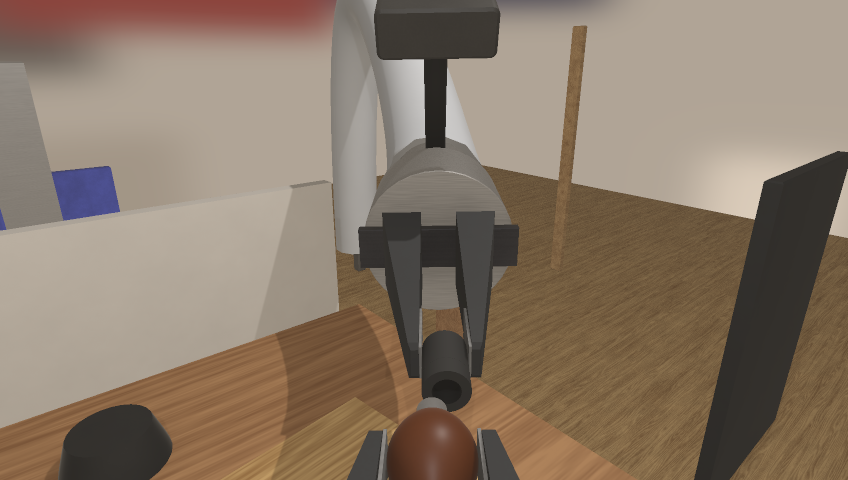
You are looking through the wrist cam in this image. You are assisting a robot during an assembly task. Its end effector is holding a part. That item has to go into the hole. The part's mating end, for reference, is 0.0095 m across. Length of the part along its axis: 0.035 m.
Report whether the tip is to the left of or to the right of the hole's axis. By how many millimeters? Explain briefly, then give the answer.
Tip at [431, 408], hole at [446, 392]
Gap along the axis ≈ 4.9 mm
Pushed straight in, it lands at [431, 398]
Its miss has a component of 15.3 px to the left
Scale that way ≈ 3.09 px/mm
Offset = 15.3 / 3.09 = 5.0 mm
Final answer: 5.0 mm left
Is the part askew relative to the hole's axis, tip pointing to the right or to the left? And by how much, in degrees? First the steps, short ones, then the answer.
Tip at [431, 408]
20 mm back along its center line: [432, 458]
If it were straight, that would be at [432, 458]
The difference has a component of 0.0 px to the left
At about 3.6 px/mm, that's 0.0 / 3.6 = 0.0 mm
Its tail end leans asin(0.0 / 20) = 0° that way
Final answer: 0°
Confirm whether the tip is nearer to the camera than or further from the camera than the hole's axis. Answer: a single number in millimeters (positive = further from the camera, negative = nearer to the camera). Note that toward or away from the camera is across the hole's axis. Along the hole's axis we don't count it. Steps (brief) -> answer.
Tip at [431, 408], hole at [446, 392]
Gap along the axis ≈ 4.9 mm
Pushed straight in, it lands at [431, 398]
Its miss has a component of 6.2 px further from the camera
Scale that way ≈ 2.51 px/mm
Offset = 6.2 / 2.51 = 2.5 mm
Final answer: 2.5
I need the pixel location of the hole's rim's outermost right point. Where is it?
[461, 391]
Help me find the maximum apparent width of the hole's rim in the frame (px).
30
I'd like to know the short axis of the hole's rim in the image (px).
24
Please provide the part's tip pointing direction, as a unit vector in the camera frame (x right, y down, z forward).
[0.01, -0.37, 0.93]
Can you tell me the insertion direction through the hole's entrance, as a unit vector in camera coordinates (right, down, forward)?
[0.01, -0.37, 0.93]
